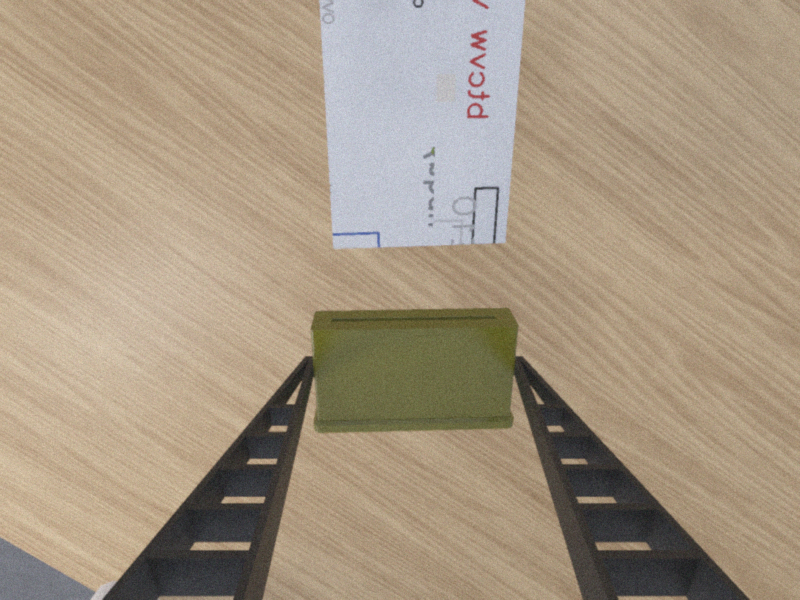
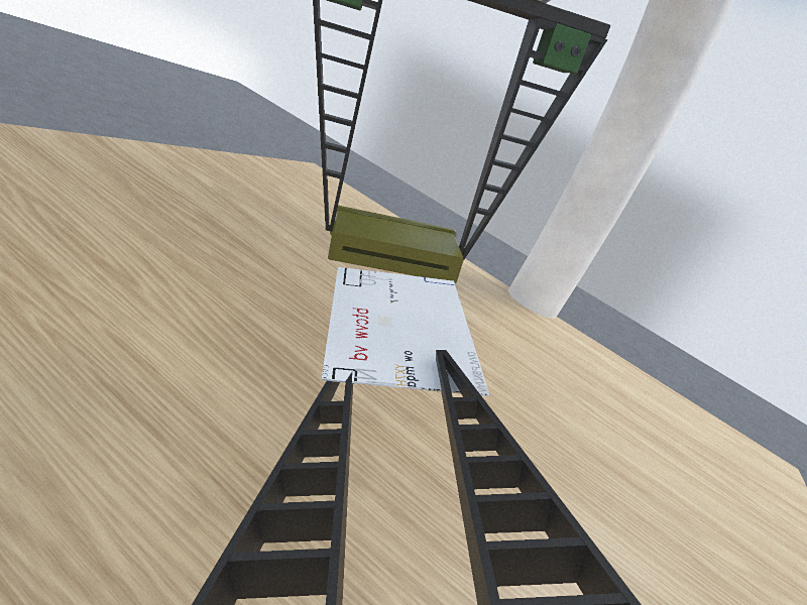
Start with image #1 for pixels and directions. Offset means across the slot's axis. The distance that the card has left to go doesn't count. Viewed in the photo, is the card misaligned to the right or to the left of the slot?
Right
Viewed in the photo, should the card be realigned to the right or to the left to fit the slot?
Left
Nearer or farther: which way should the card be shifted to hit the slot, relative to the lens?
Farther
